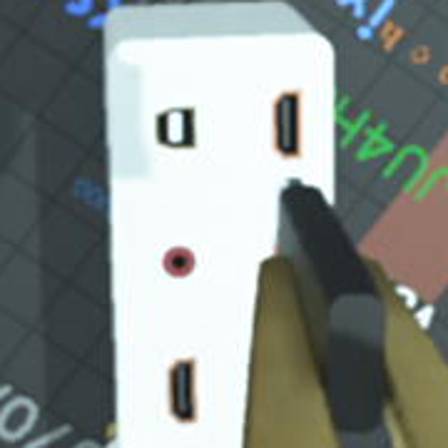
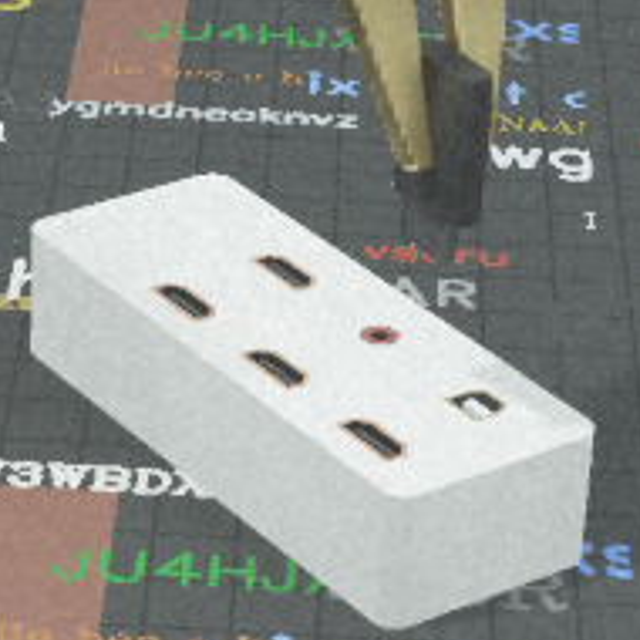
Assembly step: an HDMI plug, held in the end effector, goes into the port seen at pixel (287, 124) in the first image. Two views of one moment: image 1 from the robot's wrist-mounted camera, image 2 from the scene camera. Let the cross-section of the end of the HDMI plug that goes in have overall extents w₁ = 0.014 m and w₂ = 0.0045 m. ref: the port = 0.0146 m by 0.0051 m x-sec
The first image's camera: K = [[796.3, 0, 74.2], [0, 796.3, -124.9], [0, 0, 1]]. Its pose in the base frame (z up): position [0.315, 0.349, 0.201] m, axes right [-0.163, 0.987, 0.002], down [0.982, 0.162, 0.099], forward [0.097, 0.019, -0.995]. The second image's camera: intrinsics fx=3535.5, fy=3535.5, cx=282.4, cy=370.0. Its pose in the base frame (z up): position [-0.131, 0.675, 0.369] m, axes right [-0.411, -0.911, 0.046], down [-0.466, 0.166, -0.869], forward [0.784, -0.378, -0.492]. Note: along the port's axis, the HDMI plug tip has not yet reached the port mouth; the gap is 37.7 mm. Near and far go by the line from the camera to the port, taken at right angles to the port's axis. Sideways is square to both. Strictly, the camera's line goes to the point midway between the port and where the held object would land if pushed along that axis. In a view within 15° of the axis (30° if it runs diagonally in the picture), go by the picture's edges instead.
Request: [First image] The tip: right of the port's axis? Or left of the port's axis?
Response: Left

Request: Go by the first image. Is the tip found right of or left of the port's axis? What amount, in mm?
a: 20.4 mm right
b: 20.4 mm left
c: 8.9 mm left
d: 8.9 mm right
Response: c

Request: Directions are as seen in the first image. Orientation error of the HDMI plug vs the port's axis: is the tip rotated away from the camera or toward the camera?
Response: Away

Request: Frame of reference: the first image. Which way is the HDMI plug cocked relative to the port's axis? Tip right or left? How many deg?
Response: Right, 1.3°

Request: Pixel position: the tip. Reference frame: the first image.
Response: [286, 213]

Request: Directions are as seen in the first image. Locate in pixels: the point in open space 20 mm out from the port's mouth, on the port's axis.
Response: [313, 165]

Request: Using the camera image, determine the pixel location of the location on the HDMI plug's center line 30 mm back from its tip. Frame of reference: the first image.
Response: [337, 322]

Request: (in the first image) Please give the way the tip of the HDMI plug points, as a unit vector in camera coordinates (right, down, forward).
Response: [0.03, -0.09, 1.00]

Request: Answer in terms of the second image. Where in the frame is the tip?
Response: [430, 249]

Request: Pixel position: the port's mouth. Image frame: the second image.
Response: [375, 438]

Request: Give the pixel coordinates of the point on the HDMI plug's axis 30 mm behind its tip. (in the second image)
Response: [447, 102]

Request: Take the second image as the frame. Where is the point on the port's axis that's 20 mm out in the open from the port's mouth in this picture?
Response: [381, 346]

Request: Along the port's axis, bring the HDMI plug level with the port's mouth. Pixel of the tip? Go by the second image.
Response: [417, 424]

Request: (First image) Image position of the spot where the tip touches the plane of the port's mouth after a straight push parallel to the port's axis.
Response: [241, 126]

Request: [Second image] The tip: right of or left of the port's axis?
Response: Right

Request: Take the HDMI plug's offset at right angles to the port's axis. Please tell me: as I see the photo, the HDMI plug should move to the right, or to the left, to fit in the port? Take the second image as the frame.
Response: To the left
